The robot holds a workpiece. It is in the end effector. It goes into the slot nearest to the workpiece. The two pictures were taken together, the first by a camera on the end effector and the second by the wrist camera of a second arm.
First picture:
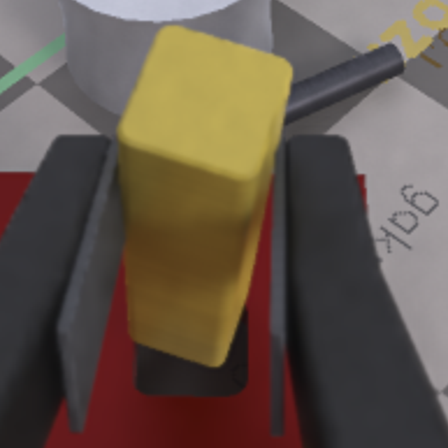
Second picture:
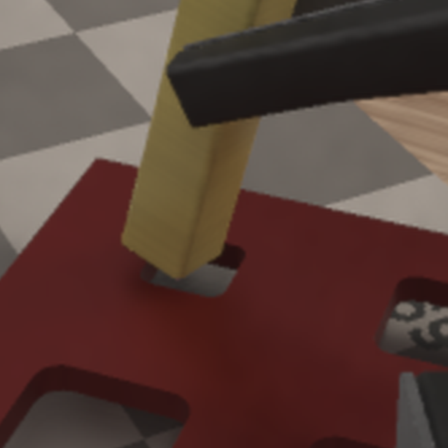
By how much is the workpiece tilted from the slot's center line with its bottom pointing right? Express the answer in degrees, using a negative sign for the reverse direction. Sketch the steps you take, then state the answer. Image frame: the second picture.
Bottom at [171, 248]
50 mm back along its center line: [231, 26]
If it were straight, that would be at [170, 19]
The difference has a component of 61.0 px right
At about 5.69 px/mm, that's 61.0 / 5.69 = 10.7 mm
Its top leans asin(10.7 / 50) = 12° that way, so its bottom points left
Final answer: -12
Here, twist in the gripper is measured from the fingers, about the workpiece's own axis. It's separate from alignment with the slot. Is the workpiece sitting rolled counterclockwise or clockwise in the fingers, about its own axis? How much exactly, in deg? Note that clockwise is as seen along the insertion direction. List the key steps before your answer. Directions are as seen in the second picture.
Across its bottom, its midline runs from [143, 229] to [199, 266]
Square in the fingers, that would run from [138, 234] to [204, 261]
So it's rolled about 17° clockwise
Final answer: Clockwise, 17°
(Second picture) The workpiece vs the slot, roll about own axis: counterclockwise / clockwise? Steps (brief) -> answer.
Across its bottom, its midline runs from [143, 229] to [199, 266]
Matched to the slot, that would run from [138, 234] to [204, 261]
So it's rolled about 17° clockwise
Final answer: Clockwise
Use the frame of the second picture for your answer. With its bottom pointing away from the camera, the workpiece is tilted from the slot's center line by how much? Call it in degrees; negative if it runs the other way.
0
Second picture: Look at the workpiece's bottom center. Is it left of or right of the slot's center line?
Left
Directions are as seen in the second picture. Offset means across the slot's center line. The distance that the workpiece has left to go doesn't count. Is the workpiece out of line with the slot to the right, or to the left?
left
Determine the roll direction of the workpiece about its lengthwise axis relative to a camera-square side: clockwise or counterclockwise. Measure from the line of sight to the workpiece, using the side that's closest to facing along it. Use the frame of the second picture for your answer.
Clockwise
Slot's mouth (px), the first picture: [190, 345]
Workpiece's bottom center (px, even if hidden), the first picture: [189, 310]
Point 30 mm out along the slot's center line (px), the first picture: [181, 236]
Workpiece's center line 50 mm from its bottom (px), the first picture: [200, 170]
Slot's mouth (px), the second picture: [193, 263]
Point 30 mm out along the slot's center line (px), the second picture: [194, 134]
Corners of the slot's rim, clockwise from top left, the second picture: [168, 229], [250, 248], [220, 299], [135, 279]
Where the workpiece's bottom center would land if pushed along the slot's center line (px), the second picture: [171, 259]
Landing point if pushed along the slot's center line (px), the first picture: [189, 320]
